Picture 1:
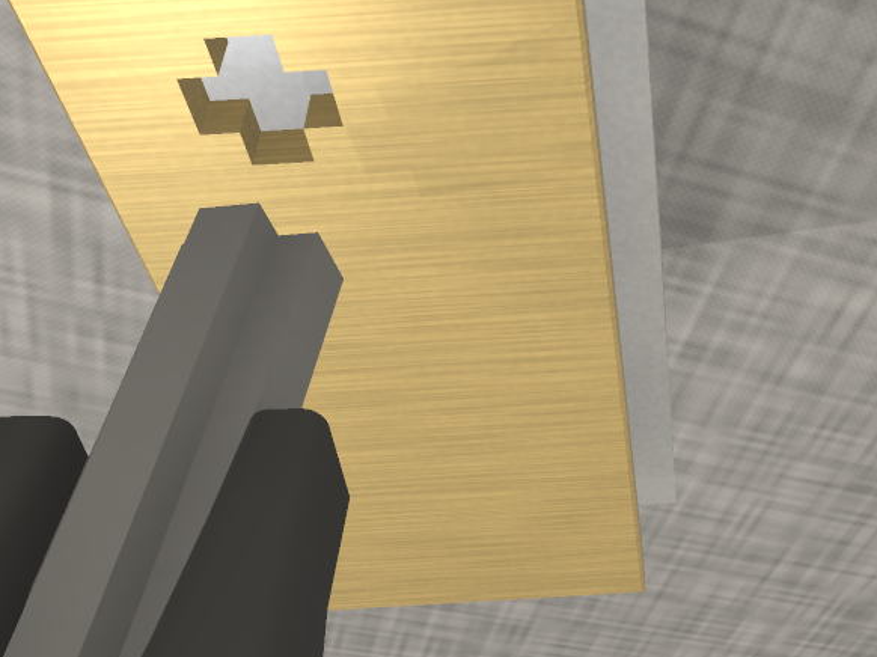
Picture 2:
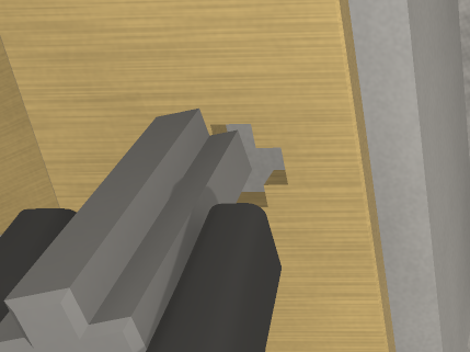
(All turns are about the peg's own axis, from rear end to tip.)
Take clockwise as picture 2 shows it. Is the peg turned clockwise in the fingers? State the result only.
no

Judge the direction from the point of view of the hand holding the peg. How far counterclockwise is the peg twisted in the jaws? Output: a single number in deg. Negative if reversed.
8

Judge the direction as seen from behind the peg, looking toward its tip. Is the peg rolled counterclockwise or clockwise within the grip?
counterclockwise

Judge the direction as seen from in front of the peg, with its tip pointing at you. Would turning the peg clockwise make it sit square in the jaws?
no
